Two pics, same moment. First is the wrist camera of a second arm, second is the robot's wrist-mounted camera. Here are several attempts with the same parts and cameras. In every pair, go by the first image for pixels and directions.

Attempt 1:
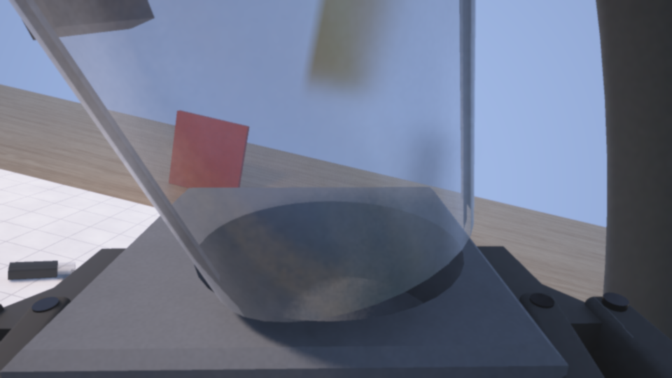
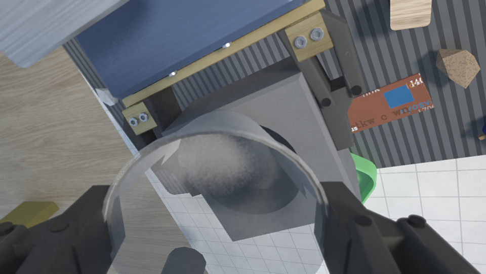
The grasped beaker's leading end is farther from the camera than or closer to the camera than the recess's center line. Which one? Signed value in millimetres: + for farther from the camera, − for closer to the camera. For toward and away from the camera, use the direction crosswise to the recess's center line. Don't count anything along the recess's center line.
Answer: -18.3

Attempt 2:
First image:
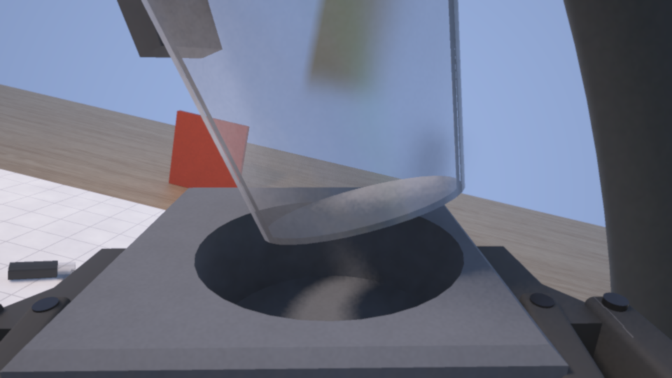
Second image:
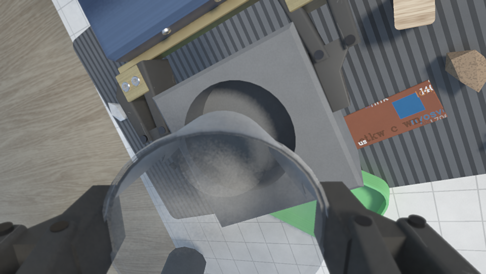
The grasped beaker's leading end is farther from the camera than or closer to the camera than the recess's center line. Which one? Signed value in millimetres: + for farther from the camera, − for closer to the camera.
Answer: 5.1

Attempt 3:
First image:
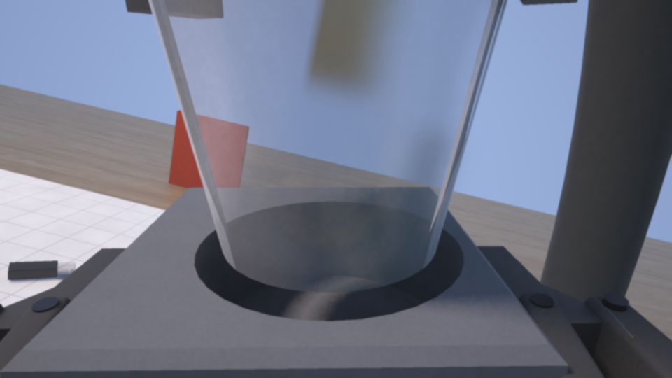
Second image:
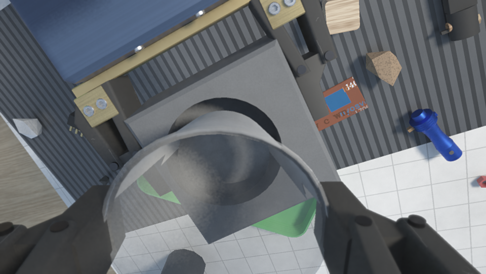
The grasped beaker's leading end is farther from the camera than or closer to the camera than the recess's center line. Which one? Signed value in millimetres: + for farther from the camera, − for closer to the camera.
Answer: 0.0

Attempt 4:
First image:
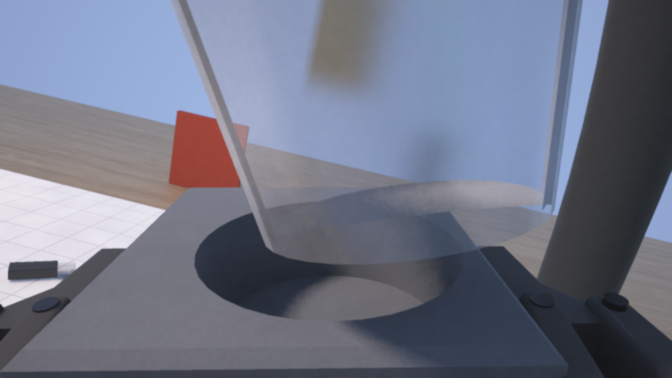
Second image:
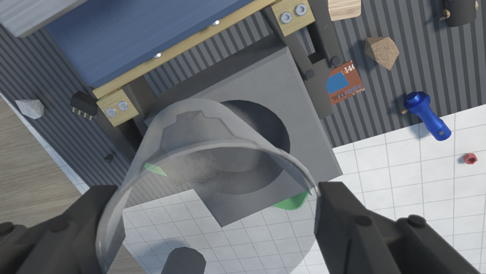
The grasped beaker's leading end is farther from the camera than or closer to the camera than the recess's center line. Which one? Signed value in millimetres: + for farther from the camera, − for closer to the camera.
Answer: -21.1
